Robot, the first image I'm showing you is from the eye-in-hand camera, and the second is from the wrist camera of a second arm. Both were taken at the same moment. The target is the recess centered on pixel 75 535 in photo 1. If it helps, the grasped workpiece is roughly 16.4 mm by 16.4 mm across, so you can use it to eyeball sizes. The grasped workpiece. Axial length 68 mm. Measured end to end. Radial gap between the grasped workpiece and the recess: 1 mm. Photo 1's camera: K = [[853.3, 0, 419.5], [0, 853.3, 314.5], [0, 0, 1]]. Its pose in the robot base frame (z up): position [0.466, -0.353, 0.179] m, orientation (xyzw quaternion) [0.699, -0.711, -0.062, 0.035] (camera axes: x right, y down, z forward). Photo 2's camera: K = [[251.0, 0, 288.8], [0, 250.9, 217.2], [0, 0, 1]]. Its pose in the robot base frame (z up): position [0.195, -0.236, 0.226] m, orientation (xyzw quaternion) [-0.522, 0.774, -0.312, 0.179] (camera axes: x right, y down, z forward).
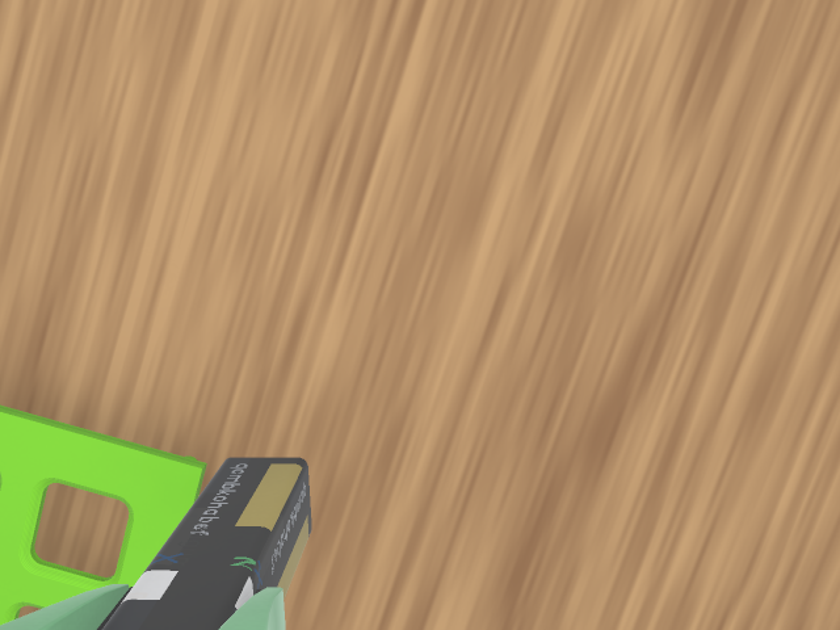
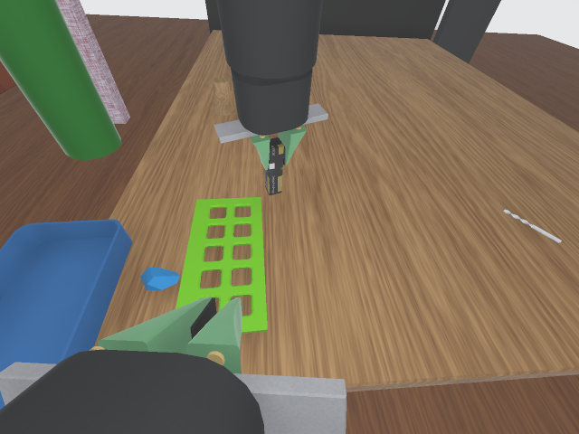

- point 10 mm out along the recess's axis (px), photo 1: (53, 555)

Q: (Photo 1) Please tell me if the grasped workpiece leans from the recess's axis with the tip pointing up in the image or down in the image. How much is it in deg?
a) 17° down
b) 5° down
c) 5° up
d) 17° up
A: c

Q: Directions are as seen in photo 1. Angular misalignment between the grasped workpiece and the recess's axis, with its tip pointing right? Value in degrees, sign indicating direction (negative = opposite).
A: 2

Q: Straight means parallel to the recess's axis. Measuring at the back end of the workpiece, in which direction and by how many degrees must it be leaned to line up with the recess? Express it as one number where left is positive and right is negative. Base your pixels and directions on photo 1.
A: -2°
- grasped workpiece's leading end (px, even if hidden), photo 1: (268, 496)

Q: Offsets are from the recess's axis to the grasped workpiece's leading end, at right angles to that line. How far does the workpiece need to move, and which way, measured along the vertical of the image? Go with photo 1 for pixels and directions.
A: 12.4 mm toward the bottom

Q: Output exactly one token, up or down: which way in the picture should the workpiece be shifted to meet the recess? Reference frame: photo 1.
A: down
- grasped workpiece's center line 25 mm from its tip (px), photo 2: (273, 174)
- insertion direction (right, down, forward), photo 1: [0.04, -0.14, 0.99]
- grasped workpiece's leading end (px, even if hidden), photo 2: (273, 189)
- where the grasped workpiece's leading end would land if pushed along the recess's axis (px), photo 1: (278, 480)
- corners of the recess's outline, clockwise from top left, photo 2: (234, 205), (250, 204), (250, 215), (234, 216)
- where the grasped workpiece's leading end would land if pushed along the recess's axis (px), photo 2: (273, 195)

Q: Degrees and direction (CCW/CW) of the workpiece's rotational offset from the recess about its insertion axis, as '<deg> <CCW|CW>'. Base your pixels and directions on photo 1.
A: 17 CCW
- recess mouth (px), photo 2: (242, 210)
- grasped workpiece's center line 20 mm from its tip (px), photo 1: (240, 547)
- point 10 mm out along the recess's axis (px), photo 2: (241, 204)
